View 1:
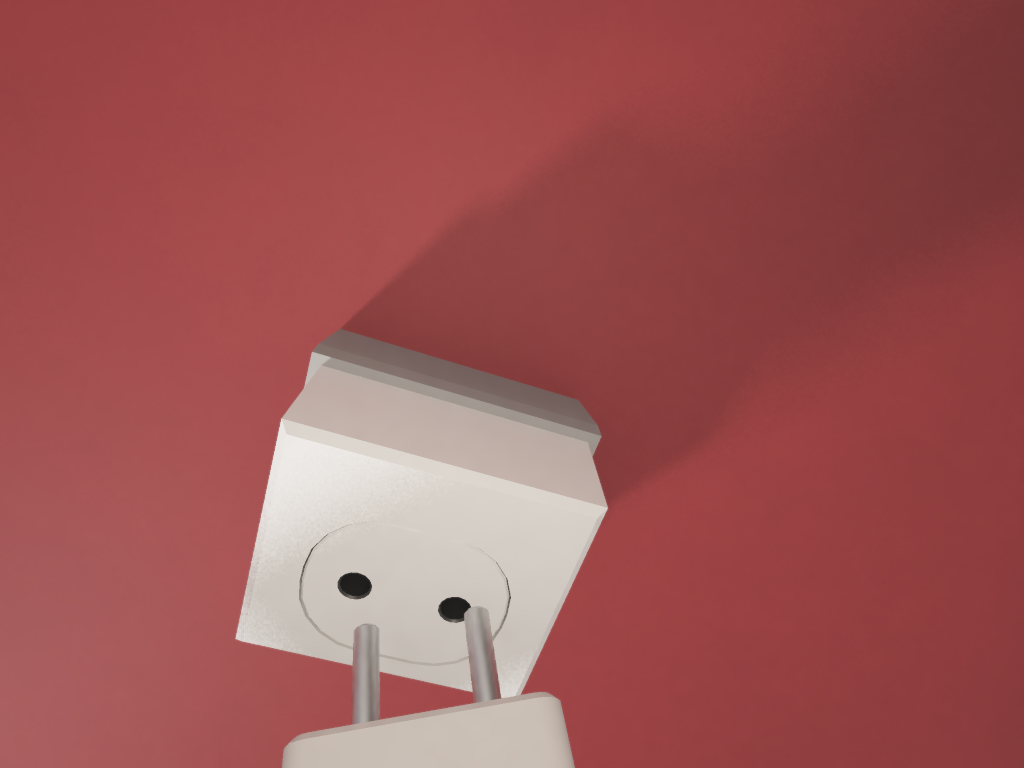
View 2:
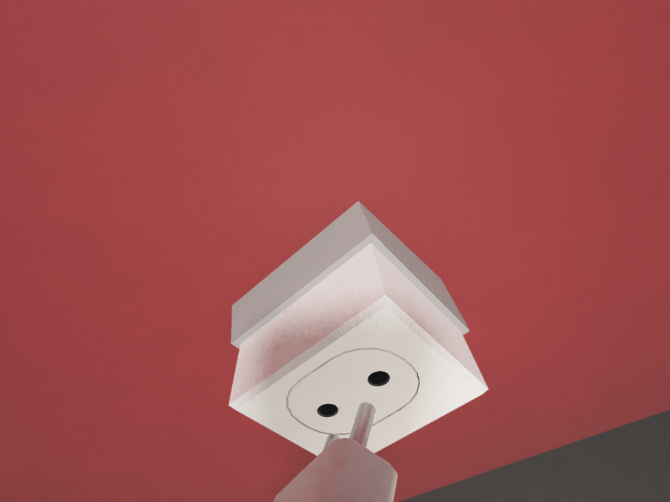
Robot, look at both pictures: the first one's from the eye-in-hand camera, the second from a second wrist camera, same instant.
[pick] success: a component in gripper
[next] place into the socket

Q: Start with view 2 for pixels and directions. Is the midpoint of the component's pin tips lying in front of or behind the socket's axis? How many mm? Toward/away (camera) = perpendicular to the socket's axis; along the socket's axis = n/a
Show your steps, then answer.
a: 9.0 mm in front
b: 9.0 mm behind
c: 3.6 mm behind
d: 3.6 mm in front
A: View 2: tip at [350, 423], socket at [352, 395]
View 1: tip at [421, 619], socket at [405, 598]
Let g be the gap along the axis, d the offset away from view 2's camera, and s the offset to the right in view 2
s ≈ -1.4 mm
In view 2 it looks 7.1 mm out along the axis: 0.79 g + 0.61 d = 7.1
In view 1 it looks 3.0 mm out along the axis: 0.68 g - 0.54 d - 0.5 s = 3.0
Solving: g = 6.2 mm, d = 3.6 mm
Final answer: c
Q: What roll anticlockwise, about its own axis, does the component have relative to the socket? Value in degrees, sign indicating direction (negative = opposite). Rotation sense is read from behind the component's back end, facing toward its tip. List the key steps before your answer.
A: Across its tip, its midline runs from [344, 419] to [357, 427]
Matched to the socket, that would run from [345, 418] to [355, 428]
So it's rolled about 21° anticlockwise
Final answer: +21
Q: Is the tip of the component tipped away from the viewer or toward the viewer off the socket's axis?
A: away
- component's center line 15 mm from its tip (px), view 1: [427, 711]
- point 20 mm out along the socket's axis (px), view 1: [387, 691]
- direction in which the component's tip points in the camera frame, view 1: [-0.16, -0.67, 0.73]
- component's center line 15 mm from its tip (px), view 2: [334, 475]
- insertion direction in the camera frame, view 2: [-0.05, -0.53, 0.85]
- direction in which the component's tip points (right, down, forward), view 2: [0.31, -0.47, 0.83]
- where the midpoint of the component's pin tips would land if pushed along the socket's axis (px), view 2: [348, 403]
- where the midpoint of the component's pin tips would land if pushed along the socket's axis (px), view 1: [425, 593]
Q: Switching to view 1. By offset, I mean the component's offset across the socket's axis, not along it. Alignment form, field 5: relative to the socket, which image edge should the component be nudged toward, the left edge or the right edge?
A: Left edge
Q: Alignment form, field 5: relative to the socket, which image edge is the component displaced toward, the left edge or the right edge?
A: Right edge
